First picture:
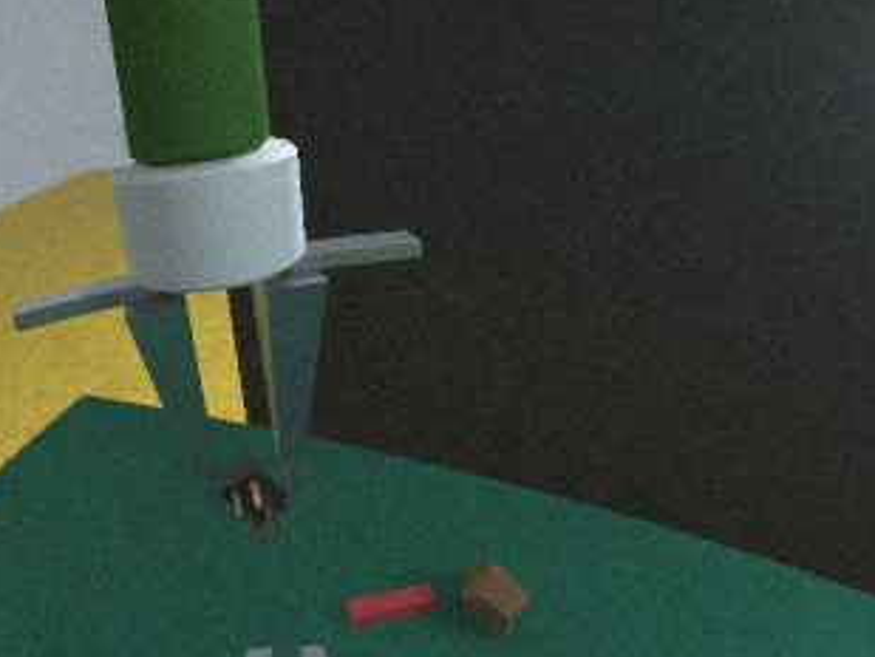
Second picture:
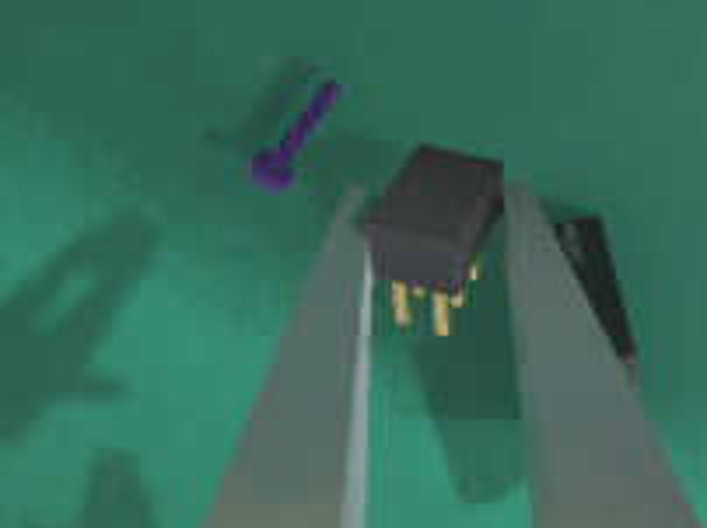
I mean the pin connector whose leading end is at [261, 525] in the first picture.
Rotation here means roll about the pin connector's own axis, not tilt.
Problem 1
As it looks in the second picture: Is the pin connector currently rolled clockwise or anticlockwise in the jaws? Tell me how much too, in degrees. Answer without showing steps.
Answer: clockwise, 22.8 degrees
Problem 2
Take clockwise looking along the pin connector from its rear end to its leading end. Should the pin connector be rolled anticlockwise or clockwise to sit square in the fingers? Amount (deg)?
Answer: anticlockwise, 22.8 degrees
